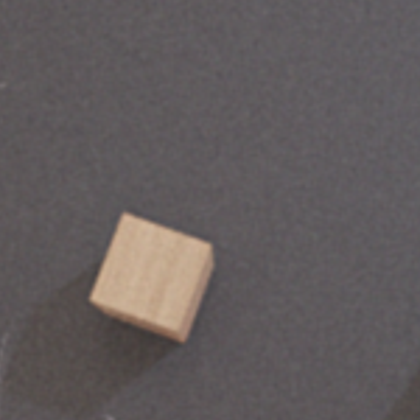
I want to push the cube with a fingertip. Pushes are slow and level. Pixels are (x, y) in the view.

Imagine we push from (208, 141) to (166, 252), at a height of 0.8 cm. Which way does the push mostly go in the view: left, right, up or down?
down

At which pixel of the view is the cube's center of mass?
(155, 280)

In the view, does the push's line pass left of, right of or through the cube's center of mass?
Through it

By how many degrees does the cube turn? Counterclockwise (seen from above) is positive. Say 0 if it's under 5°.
0
